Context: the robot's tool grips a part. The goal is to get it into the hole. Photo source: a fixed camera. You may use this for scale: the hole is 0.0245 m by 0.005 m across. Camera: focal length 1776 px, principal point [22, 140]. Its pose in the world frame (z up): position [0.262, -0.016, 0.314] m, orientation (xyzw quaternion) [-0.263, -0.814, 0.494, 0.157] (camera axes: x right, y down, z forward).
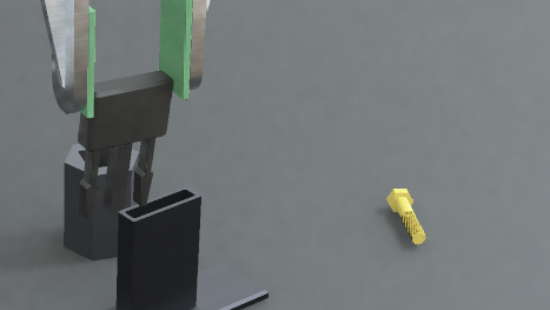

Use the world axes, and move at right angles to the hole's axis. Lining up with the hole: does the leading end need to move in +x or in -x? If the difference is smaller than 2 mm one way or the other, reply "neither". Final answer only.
-x
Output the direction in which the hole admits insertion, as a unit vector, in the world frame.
[0.00, 0.00, -1.00]
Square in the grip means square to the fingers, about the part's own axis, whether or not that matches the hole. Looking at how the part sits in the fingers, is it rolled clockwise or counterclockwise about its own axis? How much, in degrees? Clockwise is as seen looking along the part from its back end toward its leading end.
counterclockwise, 7 deg
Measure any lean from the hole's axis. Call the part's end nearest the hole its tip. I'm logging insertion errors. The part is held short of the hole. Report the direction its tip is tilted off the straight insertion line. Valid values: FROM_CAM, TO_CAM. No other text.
FROM_CAM
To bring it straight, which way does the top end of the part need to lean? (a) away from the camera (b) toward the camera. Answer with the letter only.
a
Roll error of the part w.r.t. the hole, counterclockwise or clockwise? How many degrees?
clockwise, 6 deg
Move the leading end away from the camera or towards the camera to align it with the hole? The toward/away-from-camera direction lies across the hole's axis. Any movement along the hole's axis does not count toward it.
away
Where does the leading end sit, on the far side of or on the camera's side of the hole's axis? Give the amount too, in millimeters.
camera's side, 12.7 mm
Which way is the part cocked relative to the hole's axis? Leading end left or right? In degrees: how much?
left, 5 deg
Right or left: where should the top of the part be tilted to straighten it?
left
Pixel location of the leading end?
[112, 208]
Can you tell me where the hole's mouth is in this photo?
[160, 203]
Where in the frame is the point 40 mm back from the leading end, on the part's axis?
[128, 91]
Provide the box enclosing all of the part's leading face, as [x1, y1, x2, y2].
[78, 197, 147, 219]
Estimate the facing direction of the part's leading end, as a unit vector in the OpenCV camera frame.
[-0.09, 0.86, 0.50]
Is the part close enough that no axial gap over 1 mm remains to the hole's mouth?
no
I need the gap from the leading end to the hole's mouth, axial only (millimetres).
4.9 mm
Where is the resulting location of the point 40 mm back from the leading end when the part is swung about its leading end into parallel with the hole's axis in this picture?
[115, 88]
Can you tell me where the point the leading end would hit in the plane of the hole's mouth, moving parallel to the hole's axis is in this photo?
[112, 222]
